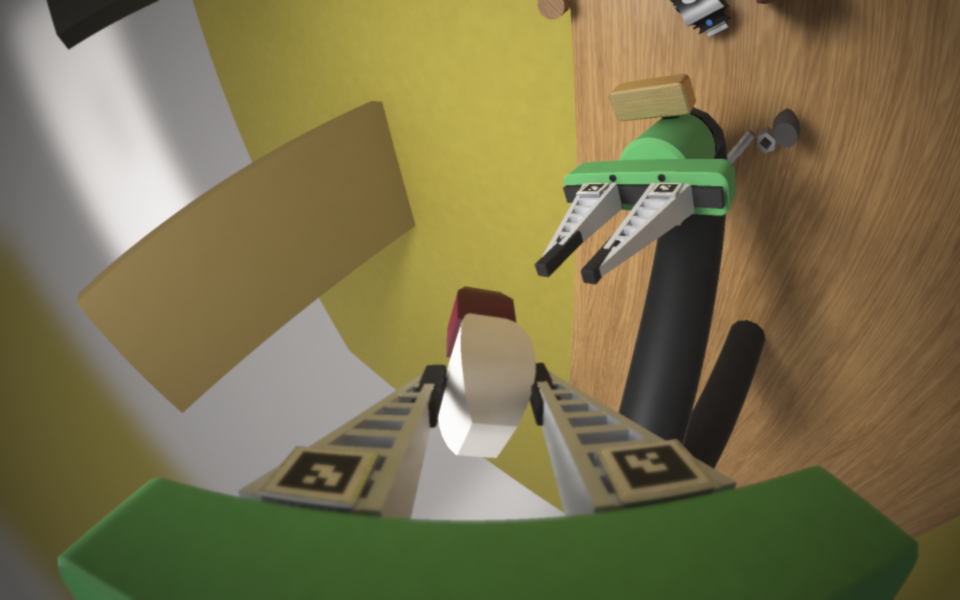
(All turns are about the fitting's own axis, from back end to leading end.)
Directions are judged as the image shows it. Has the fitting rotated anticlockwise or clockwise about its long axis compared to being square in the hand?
clockwise
